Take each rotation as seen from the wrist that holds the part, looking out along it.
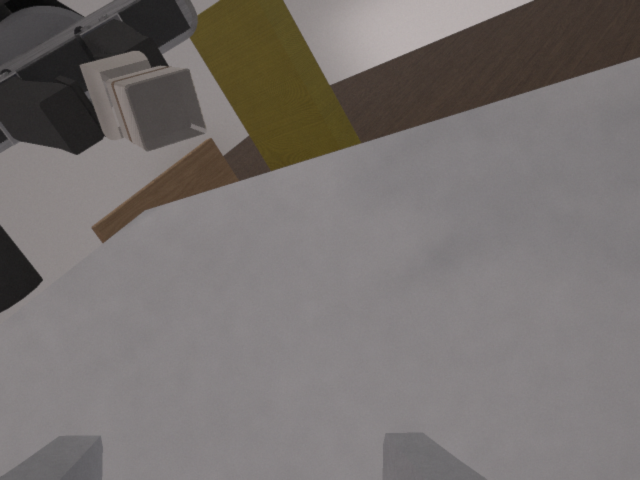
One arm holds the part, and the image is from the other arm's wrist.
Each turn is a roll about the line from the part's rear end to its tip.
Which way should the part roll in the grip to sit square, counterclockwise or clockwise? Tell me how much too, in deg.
15° clockwise
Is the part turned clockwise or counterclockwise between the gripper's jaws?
Counterclockwise
